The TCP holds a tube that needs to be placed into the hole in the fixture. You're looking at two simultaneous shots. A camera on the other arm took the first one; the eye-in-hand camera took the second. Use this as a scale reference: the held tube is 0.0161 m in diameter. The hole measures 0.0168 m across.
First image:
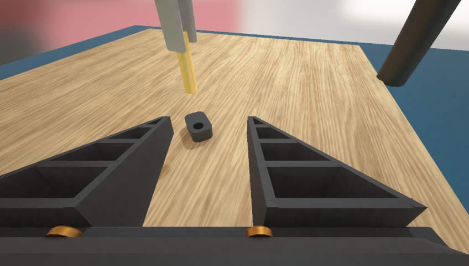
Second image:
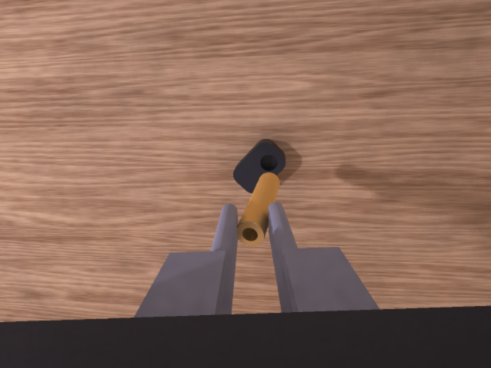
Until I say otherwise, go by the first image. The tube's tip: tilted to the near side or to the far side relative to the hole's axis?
near side
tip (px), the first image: [191, 91]
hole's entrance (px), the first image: [198, 125]
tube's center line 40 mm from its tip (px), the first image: [185, 59]
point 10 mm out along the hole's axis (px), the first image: [197, 120]
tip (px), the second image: [269, 182]
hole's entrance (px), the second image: [268, 162]
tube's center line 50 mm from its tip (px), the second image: [256, 216]
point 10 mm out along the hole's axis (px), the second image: [268, 165]
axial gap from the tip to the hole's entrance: 62.5 mm
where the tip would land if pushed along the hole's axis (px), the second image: [271, 161]
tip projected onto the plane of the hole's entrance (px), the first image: [198, 127]
